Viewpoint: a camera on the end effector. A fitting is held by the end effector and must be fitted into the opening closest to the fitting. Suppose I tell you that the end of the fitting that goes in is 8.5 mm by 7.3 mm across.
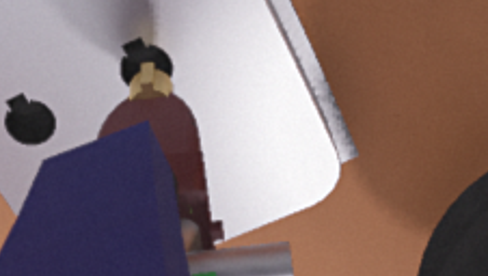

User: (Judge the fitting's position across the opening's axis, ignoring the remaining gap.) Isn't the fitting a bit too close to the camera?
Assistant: No

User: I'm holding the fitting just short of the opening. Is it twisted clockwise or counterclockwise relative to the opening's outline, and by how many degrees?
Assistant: Clockwise, 18.8 degrees.

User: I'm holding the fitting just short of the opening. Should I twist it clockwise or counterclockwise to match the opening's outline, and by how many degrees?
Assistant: Counterclockwise, 18.8 degrees.

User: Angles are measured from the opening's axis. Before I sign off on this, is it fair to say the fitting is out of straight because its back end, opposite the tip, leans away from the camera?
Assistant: No

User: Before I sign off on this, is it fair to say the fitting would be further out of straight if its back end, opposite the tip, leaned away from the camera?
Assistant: No

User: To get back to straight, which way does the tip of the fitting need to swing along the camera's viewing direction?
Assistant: Toward the camera

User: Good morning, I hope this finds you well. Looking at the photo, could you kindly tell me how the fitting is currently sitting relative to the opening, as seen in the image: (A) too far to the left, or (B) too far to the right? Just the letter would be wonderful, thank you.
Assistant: B

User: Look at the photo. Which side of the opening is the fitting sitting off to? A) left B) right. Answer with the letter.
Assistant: B

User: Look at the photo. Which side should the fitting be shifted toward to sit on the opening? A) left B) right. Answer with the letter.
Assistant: A
